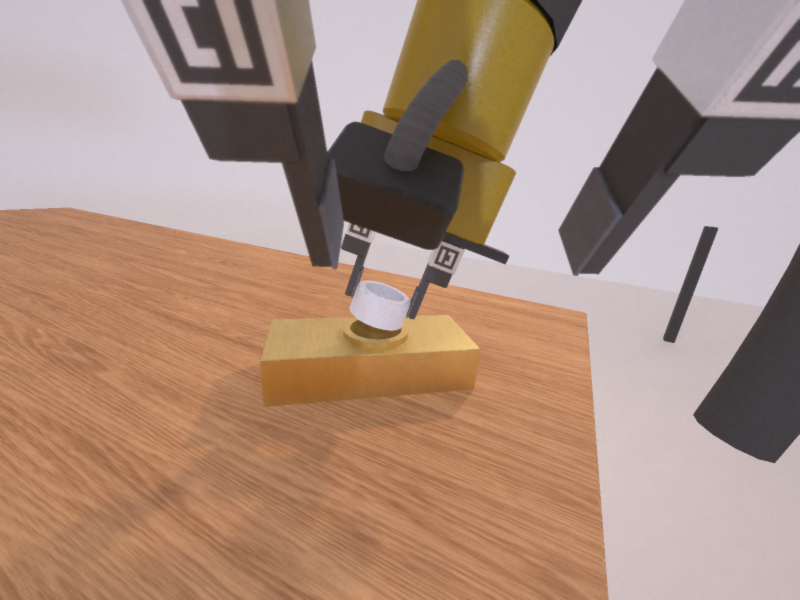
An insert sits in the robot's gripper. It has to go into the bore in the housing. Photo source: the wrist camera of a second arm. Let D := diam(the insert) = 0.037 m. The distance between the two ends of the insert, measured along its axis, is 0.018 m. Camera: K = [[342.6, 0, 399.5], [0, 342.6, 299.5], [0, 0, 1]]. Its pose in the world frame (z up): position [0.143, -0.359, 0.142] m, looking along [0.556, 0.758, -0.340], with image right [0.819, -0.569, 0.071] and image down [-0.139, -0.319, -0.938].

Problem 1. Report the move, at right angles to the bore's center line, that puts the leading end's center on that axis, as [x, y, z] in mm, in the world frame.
[7.7, 11.5, 0.0]

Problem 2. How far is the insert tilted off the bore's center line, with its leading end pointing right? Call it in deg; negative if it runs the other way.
-16

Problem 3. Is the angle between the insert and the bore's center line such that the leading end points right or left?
left

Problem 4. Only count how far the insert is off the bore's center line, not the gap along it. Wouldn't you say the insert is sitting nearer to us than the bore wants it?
Yes

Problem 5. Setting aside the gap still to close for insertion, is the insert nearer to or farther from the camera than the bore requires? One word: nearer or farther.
nearer

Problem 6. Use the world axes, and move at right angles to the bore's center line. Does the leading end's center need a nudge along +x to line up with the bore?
yes

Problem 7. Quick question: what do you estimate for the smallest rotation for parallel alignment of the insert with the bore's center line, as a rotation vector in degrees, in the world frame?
[-8, -14, 0]

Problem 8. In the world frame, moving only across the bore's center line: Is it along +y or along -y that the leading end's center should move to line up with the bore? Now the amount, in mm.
+y, 11.5 mm

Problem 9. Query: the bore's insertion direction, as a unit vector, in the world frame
[0.00, 0.00, -1.00]
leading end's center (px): (376, 316)
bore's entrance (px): (376, 327)
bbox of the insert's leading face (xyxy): [349, 303, 401, 330]
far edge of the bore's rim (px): (376, 317)
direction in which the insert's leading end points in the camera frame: [-0.35, 0.89, 0.30]
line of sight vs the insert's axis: 69 deg
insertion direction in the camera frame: [-0.07, 0.94, 0.34]
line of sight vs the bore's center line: 65 deg

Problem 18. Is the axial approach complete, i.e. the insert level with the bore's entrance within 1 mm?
no
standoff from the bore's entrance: 14.9 mm
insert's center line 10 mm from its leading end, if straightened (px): (376, 302)
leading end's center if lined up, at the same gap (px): (377, 308)
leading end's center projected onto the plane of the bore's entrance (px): (375, 336)
